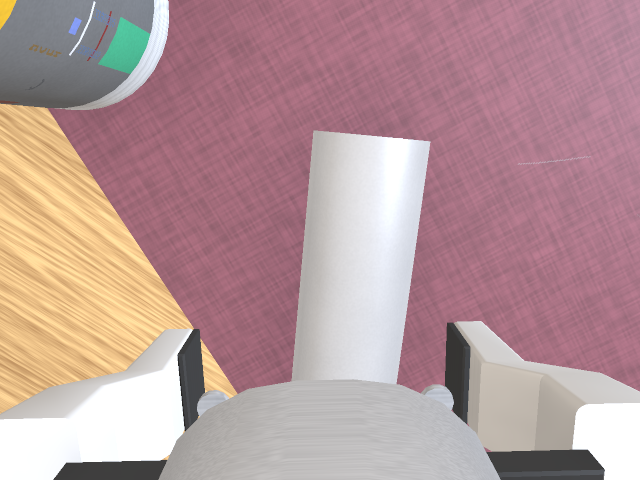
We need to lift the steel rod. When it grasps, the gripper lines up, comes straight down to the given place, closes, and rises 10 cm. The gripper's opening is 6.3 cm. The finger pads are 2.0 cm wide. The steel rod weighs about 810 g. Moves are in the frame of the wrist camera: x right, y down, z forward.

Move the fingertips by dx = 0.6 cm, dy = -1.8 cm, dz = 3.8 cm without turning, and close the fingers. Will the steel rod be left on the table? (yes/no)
no
